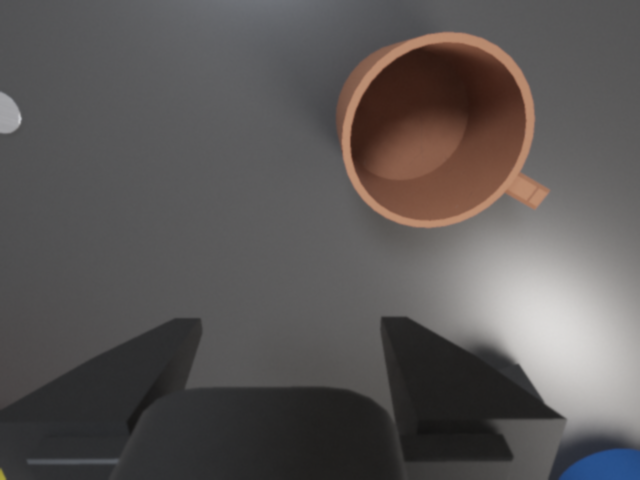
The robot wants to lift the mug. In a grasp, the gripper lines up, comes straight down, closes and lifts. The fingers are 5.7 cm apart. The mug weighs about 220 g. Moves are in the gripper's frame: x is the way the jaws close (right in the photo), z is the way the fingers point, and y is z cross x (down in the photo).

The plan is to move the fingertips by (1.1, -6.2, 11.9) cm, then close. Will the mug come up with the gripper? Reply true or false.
true

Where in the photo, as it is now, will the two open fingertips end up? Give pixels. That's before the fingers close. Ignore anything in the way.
(268, 92) and (375, 91)

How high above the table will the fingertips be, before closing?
3.7 cm

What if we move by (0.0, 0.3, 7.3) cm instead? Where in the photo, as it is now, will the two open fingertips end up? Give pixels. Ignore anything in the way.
(243, 239) and (359, 238)

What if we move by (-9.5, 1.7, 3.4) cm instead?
(0, 312) and (136, 311)
